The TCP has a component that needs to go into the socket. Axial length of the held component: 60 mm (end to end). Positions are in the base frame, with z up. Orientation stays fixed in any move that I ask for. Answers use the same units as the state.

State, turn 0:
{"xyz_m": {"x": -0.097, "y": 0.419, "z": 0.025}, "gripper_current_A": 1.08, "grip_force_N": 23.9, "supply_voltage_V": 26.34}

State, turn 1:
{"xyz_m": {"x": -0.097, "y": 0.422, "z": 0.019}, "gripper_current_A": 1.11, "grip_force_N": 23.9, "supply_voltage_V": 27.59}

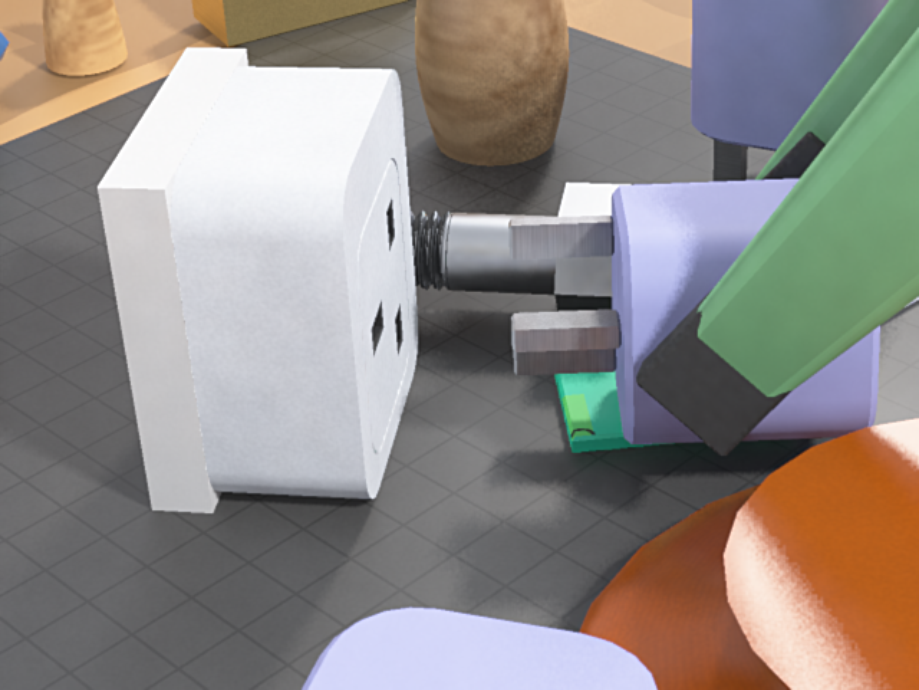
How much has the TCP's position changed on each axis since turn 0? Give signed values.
{"x": 0.000, "y": 0.003, "z": -0.006}

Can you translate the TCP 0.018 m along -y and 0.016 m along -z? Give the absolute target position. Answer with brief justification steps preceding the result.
Now at {"x": -0.097, "y": 0.422, "z": 0.019}
Move by {"x": 0.000, "y": -0.018, "z": -0.016}
x: -0.097 + 0.000 = -0.097
y: 0.422 - 0.018 = 0.404
z: 0.019 - 0.016 = 0.003
=> {"x": -0.097, "y": 0.404, "z": 0.003}
